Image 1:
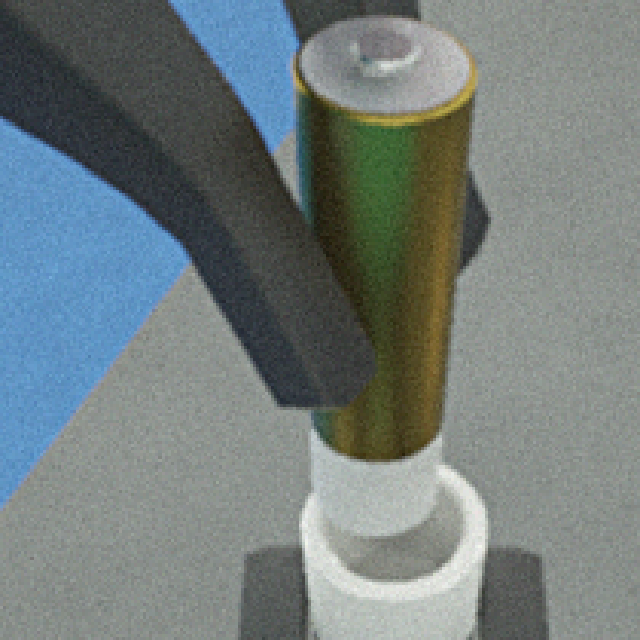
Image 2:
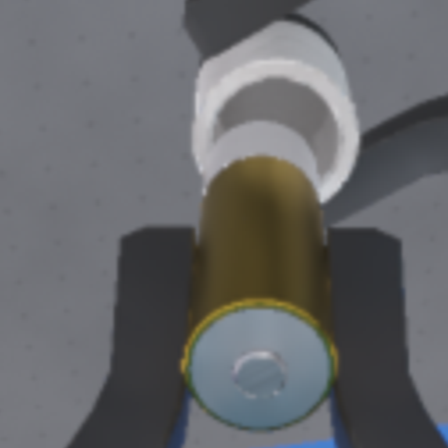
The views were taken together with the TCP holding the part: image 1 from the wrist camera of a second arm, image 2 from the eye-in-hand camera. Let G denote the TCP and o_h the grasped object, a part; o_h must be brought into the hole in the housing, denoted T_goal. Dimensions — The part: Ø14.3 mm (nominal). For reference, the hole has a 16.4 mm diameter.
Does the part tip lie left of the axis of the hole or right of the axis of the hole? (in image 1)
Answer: Left
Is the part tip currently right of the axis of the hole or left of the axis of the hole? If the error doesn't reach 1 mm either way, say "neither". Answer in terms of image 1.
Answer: Left
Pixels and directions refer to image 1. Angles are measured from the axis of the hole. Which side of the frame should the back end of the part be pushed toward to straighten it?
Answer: Left
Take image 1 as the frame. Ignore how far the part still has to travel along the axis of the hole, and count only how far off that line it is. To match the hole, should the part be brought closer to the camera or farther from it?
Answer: Closer
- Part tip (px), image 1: (375, 488)
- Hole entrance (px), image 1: (394, 521)
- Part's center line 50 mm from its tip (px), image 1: (385, 62)
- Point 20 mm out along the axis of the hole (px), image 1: (395, 398)
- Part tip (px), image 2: (261, 173)
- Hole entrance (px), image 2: (276, 141)
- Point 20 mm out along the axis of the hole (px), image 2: (281, 204)
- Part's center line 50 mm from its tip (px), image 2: (260, 370)
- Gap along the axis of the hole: 2 mm
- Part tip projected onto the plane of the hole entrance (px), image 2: (261, 168)
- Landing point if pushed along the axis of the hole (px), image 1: (375, 497)
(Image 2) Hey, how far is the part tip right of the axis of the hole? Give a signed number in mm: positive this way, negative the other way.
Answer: -2
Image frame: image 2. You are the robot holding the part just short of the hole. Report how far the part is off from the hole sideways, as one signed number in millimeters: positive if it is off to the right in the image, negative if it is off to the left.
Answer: -2 mm
